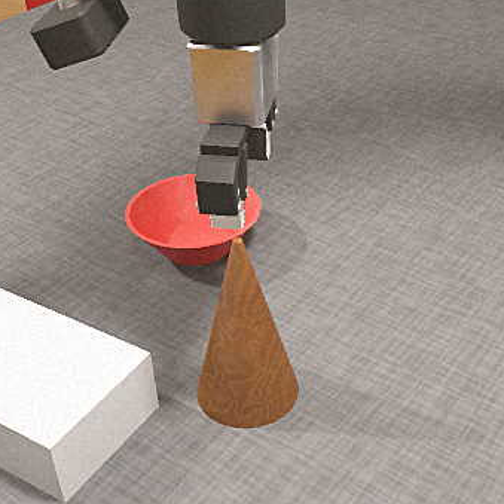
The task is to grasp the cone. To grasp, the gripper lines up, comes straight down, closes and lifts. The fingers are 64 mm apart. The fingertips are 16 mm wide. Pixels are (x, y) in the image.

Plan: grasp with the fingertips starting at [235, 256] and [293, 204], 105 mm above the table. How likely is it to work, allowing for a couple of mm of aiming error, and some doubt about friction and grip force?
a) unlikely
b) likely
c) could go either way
a
